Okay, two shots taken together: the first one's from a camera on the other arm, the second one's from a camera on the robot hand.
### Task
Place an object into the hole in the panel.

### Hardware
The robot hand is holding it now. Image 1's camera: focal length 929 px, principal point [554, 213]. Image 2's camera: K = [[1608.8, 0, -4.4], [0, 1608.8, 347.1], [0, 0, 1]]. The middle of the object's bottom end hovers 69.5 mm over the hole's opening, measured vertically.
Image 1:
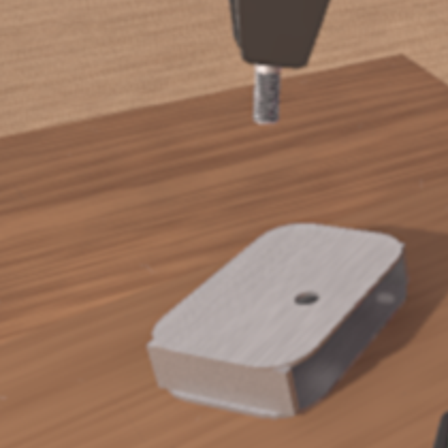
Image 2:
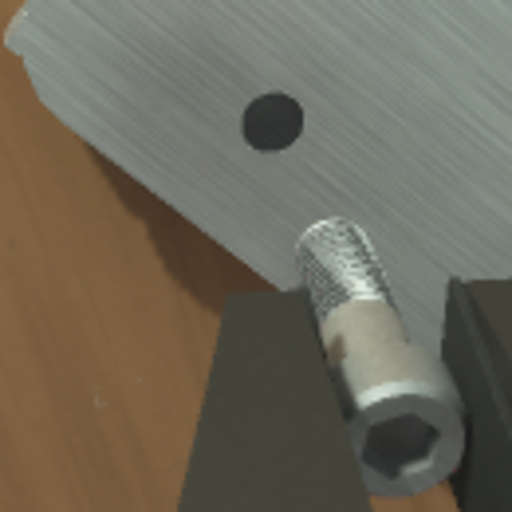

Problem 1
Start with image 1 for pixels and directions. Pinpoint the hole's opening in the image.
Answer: [307, 298]

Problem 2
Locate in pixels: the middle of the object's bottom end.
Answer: [266, 120]

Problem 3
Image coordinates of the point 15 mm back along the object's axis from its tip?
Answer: [267, 74]

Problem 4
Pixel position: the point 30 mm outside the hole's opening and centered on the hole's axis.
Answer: [293, 224]

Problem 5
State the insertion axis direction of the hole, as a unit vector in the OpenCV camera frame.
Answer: [0.03, 0.88, 0.47]

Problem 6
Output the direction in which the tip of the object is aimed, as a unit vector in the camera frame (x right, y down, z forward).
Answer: [-0.15, 0.91, 0.38]

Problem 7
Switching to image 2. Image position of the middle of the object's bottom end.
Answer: [332, 250]

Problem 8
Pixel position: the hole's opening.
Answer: [273, 124]

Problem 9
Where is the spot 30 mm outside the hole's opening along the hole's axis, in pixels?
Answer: [302, 175]

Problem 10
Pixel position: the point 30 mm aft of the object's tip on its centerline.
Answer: [390, 416]

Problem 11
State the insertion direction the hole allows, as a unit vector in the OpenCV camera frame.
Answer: [0.04, -0.35, 0.94]

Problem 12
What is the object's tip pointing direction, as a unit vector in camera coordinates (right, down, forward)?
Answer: [0.01, -0.53, 0.84]

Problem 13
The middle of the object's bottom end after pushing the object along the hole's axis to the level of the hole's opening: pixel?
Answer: [255, 109]

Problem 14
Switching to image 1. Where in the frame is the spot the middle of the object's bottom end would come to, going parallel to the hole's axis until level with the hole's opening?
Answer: [301, 303]

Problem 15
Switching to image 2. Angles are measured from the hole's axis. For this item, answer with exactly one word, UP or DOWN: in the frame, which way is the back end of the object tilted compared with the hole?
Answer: DOWN

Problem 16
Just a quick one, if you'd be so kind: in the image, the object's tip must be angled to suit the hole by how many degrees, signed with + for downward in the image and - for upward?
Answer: +12°

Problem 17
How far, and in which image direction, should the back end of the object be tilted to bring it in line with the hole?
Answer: 2° to the left

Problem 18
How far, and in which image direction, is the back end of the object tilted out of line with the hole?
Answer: 2° to the right

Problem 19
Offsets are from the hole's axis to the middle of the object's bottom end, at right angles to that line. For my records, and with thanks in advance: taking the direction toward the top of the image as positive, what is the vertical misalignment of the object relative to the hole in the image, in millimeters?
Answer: +2.1 mm

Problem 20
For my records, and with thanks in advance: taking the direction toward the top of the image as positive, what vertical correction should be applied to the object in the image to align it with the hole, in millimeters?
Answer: -2.1 mm

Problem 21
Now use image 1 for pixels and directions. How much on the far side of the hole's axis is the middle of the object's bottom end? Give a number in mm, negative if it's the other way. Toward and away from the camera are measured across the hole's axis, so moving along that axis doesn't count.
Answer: -2.7

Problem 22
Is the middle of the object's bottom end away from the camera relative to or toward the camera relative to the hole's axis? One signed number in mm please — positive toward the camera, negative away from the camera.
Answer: 2.7
